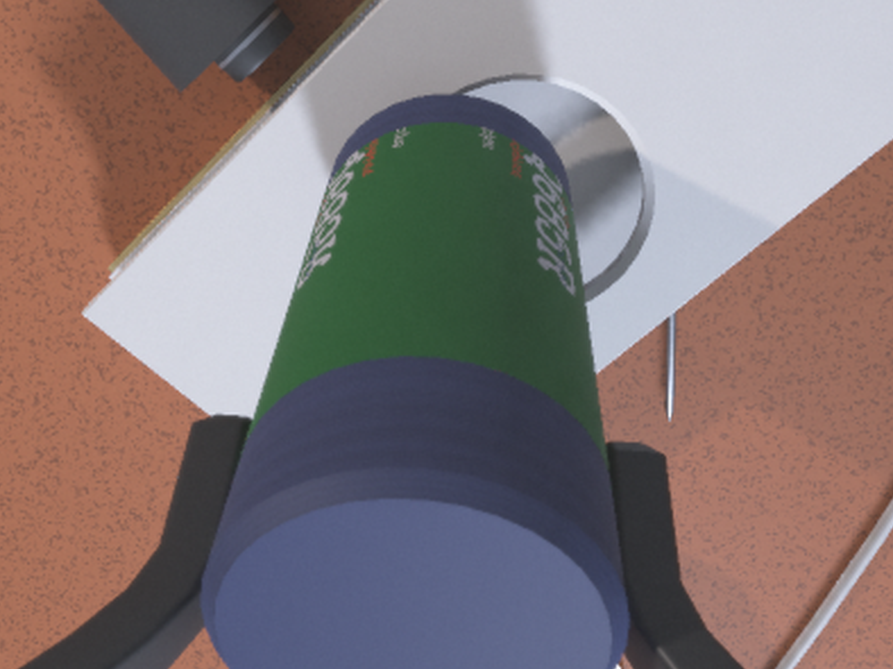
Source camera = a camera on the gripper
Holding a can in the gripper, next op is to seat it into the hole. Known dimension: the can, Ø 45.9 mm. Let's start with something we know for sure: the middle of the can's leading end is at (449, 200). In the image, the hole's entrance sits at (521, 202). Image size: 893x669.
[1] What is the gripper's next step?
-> Tilt the can's rear end 7 deg nearer to the camera, pivoting on its leading end. Move the can 13.8 mm to the right and 3.1 mm further from the camera. Then slide it straight in.
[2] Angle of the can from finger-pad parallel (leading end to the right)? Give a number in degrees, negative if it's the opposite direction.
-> 0
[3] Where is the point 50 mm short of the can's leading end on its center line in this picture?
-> (434, 372)
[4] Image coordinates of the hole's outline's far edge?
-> (521, 311)
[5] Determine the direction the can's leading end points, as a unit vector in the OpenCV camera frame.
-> [0.06, -0.48, 0.87]
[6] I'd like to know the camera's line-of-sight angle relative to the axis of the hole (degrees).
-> 23 deg
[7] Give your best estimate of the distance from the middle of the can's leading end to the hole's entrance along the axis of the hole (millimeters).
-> 5.5 mm
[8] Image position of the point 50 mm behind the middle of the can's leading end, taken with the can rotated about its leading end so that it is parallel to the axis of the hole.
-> (439, 336)
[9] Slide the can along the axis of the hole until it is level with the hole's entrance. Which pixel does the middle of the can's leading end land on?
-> (449, 189)
